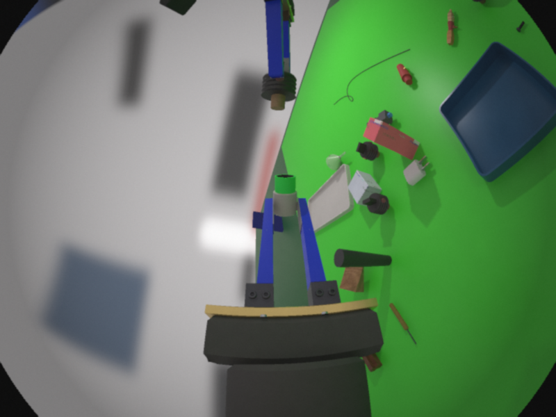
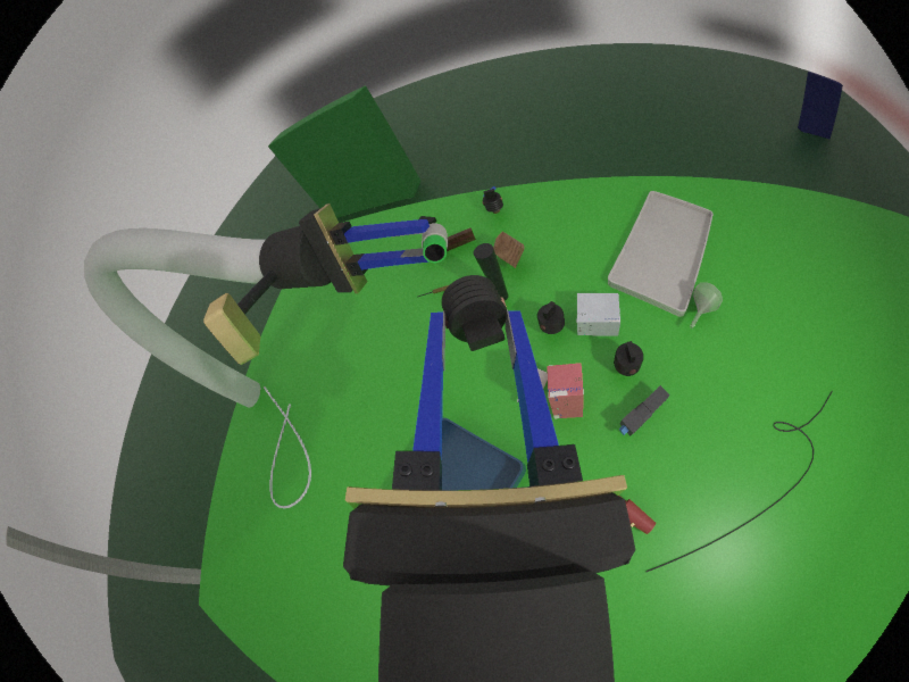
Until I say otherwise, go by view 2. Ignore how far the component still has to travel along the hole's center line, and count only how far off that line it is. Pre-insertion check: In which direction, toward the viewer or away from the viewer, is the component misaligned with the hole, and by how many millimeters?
Toward the viewer, 10.2 mm
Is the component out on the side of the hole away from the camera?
No
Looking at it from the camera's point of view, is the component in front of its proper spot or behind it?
front
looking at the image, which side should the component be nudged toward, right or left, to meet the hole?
left
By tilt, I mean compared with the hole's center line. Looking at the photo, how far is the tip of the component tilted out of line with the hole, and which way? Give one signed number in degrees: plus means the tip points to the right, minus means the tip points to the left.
-9°
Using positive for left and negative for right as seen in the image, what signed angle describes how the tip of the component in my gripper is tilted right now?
9°
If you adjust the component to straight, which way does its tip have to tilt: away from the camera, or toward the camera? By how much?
Away from the camera, 2 degrees
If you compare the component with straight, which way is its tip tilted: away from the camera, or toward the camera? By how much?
Toward the camera, 2 degrees
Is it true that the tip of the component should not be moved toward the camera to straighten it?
Yes
